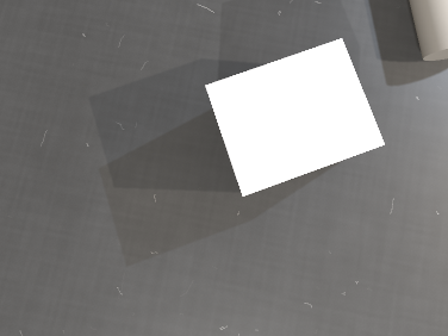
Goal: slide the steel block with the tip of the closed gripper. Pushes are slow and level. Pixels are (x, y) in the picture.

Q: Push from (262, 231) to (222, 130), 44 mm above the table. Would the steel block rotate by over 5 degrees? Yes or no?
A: Yes
